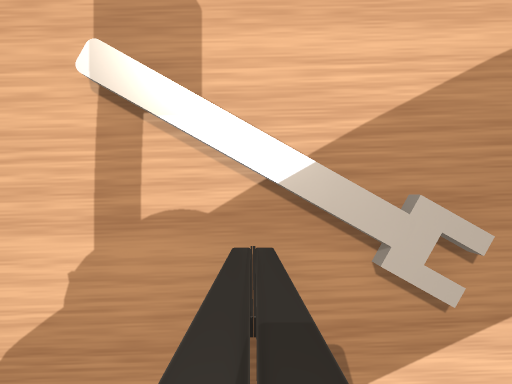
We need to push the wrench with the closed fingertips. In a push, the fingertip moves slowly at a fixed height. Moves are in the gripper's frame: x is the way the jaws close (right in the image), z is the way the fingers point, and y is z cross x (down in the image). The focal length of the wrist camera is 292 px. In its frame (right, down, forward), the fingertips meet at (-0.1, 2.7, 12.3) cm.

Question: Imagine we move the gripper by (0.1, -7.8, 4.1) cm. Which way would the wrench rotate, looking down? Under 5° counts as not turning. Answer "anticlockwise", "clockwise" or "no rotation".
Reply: clockwise
